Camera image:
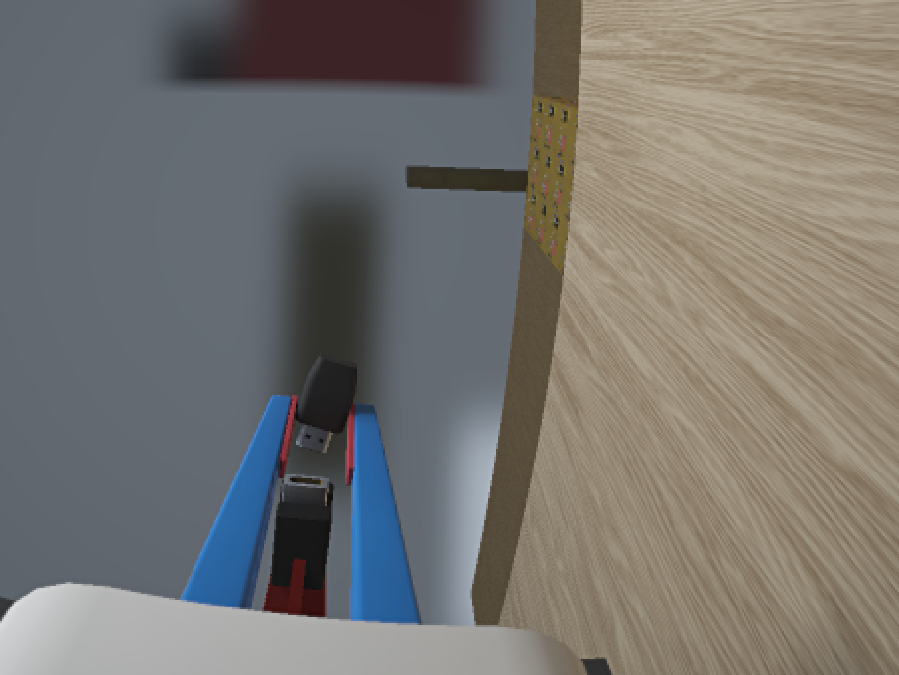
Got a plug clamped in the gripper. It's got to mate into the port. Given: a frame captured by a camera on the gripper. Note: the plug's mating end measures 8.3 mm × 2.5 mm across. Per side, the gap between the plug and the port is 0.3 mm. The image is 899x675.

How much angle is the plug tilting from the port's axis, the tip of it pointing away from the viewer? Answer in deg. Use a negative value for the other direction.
-7

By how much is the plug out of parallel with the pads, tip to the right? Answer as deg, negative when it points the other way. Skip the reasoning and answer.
-12

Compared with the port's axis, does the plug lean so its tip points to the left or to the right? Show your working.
Tip at [310, 448]
20 mm back along its center line: [333, 377]
If it were straight, that would be at [317, 376]
The difference has a component of 16.0 px to the right
At about 3.97 px/mm, that's 16.0 / 3.97 = 4.0 mm
Its tail end leans asin(4.0 / 20) = 12° that way, so its tip points to the left
=> Left
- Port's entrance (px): [306, 481]
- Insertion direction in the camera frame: [-0.09, 0.99, 0.13]
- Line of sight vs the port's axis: 61 degrees
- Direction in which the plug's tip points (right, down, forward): [-0.29, 0.96, 0.02]
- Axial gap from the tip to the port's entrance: 9.1 mm
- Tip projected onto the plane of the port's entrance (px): [307, 478]
